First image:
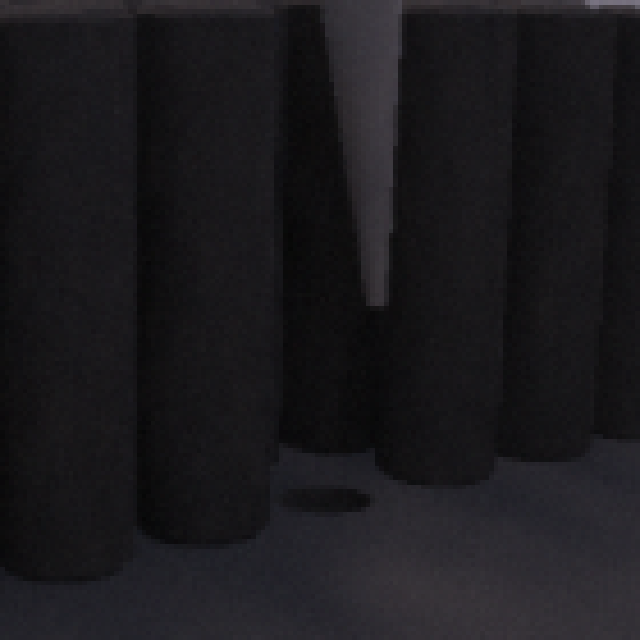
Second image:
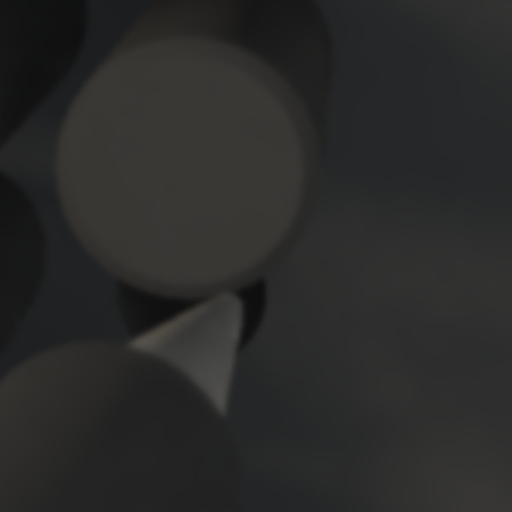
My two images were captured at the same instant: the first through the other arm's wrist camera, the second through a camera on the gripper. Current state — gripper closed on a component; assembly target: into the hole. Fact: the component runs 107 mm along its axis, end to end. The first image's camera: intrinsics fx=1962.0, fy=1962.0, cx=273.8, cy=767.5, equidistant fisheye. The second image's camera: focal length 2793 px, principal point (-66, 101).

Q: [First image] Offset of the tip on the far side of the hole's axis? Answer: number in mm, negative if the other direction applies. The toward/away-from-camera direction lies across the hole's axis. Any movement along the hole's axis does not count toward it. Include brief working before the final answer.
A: Tip at (375, 304), hole at (324, 499)
Gap along the axis ≈ 24.2 mm
Pushed straight in, it lands at (369, 499)
Its miss has a component of 1.9 px away from the camera
Scale that way ≈ 2.3 px/mm
Offset = 1.9 / 2.3 = 0.8 mm
So: 0.8
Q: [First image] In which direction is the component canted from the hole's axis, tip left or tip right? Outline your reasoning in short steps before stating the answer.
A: Tip at (375, 304)
30 mm back along its center line: (363, 53)
If it were straight, that would be at (383, 53)
The difference has a component of 19.8 px left
At about 8.65 px/mm, that's 19.8 / 8.65 = 2.3 mm
Its back end leans asin(2.3 / 30) = 4° that way, so its tip points right
So: Right
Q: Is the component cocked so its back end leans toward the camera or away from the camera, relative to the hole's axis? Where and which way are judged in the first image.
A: Away
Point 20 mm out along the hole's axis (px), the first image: (328, 338)
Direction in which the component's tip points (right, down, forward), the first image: [0.06, 0.93, 0.35]
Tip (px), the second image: (227, 309)
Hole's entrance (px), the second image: (191, 294)
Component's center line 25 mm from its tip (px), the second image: (169, 387)
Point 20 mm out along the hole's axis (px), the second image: (174, 347)
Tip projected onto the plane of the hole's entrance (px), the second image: (241, 248)
